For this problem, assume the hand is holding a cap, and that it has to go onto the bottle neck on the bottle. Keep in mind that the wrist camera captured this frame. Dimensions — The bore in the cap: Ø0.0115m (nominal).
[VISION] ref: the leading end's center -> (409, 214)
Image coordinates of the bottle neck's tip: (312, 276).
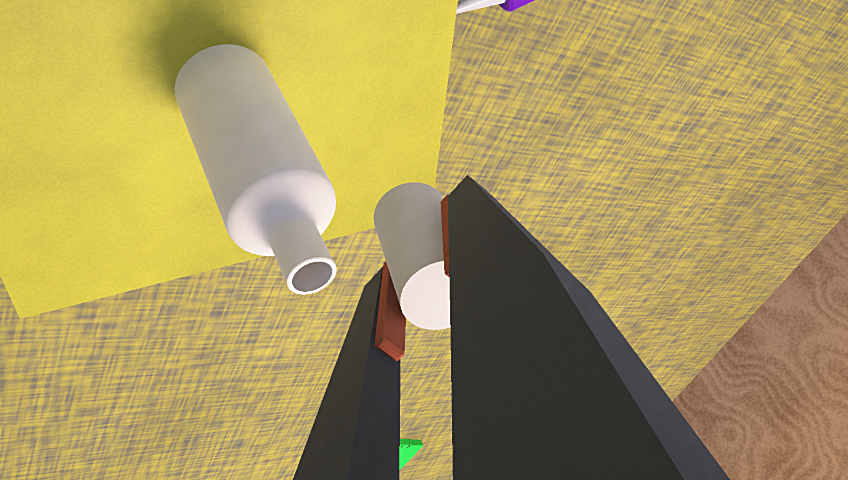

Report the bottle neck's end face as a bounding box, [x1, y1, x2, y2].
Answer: [287, 257, 336, 295]
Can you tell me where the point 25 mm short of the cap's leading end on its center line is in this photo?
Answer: (438, 286)
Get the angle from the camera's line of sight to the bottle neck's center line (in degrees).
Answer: 50.5 degrees
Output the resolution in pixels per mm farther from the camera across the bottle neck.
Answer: 3.1
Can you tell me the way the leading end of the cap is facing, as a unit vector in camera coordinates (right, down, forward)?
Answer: [-0.22, -0.54, 0.81]
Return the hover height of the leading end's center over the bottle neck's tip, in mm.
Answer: 2 mm
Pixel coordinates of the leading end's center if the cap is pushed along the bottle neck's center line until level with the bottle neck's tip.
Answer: (405, 206)
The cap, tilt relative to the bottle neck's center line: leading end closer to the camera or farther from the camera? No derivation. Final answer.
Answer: Farther
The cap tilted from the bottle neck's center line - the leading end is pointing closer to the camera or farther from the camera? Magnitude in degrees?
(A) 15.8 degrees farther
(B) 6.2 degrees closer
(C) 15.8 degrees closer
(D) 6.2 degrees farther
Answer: A
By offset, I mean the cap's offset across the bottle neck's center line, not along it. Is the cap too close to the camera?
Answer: Yes.
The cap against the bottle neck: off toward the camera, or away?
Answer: toward the camera
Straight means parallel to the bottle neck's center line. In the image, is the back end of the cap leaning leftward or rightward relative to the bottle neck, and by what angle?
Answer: Leftward, 7.2°
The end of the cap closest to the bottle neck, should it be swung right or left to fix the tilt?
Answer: It should be swung left.
